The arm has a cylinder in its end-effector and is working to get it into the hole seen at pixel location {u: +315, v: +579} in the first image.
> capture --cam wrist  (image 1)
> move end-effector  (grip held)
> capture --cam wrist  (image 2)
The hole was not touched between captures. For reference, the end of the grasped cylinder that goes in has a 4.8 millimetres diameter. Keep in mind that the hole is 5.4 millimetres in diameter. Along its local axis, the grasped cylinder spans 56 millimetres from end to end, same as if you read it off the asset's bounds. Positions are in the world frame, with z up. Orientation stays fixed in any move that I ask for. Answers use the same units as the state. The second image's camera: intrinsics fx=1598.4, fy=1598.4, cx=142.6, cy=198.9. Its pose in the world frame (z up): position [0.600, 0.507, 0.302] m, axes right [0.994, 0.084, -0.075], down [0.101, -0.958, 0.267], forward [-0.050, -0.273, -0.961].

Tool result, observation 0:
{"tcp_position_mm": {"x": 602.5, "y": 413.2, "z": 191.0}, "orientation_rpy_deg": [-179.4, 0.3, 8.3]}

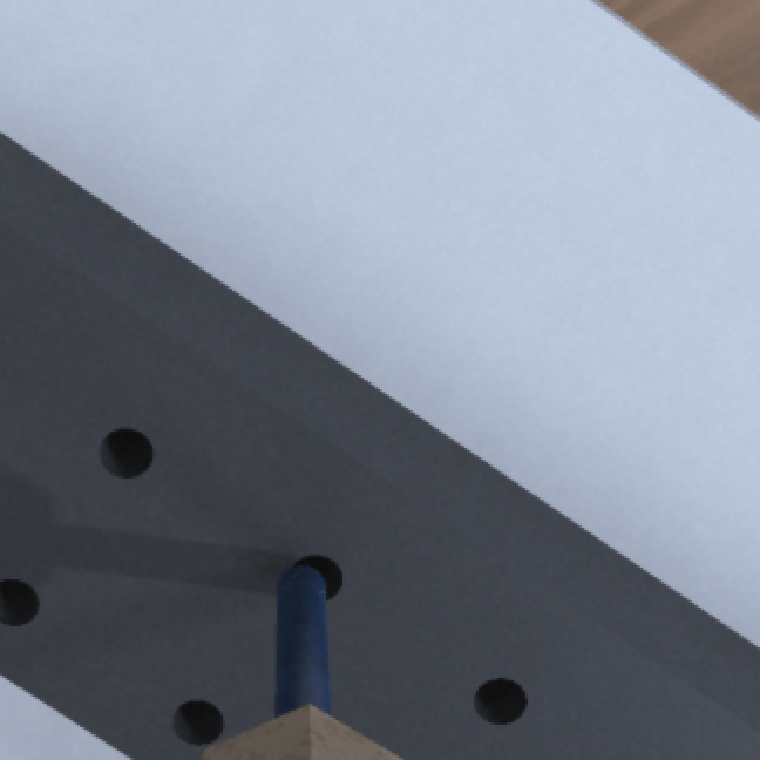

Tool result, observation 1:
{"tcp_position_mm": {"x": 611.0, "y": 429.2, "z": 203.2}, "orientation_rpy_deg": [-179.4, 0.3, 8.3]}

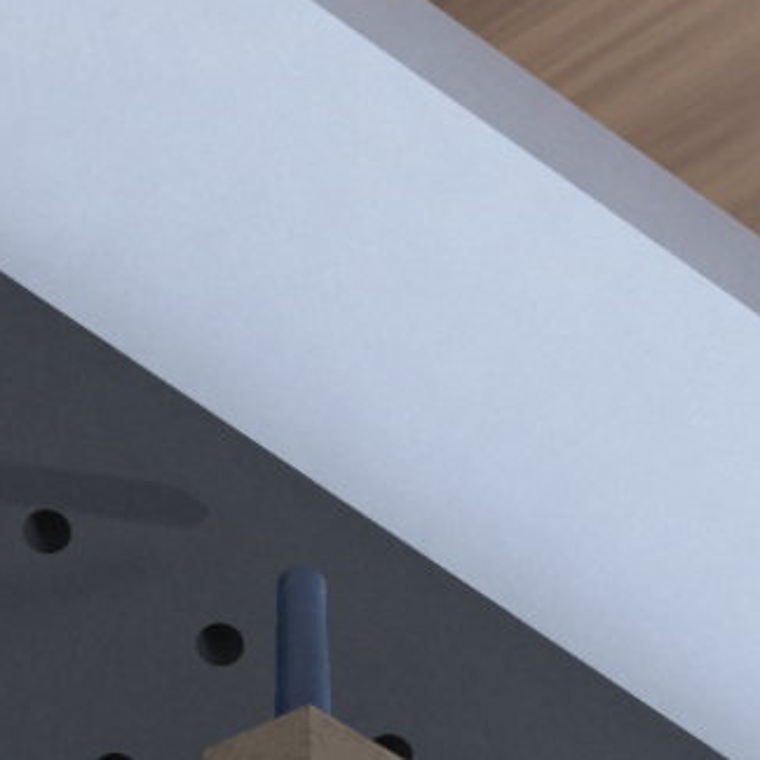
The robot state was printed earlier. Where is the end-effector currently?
{"x": 611.0, "y": 429.2, "z": 203.2}

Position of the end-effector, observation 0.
{"x": 602.5, "y": 413.2, "z": 191.0}
